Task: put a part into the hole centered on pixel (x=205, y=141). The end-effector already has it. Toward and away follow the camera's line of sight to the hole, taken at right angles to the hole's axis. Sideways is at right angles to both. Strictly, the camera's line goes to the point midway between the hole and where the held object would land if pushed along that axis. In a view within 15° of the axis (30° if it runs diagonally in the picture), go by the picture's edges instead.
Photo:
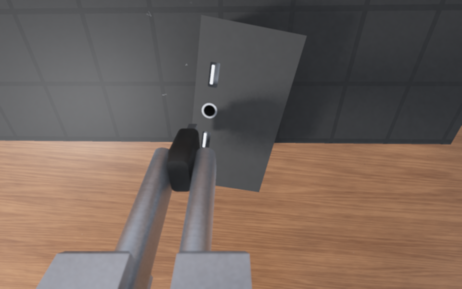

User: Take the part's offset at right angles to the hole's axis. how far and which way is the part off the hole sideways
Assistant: 7.7 mm left
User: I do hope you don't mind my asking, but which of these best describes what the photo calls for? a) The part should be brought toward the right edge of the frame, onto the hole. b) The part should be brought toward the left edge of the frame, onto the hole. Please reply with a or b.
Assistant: a
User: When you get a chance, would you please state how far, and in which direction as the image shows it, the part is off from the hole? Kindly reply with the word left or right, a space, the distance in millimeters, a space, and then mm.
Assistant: left 7.7 mm
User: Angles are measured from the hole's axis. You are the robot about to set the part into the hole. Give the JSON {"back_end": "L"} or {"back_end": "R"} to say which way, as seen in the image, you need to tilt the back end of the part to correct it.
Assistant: {"back_end": "L"}
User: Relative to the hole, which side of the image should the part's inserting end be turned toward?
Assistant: Right
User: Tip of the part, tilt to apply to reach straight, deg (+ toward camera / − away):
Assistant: -3°
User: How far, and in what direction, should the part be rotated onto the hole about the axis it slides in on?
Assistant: 10 degrees clockwise
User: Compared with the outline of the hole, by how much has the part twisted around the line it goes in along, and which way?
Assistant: Anticlockwise, 10°.
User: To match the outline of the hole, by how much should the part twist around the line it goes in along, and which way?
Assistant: Clockwise, 10°.
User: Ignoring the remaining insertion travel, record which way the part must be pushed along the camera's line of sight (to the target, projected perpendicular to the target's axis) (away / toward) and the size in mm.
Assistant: Away, 7.8 mm
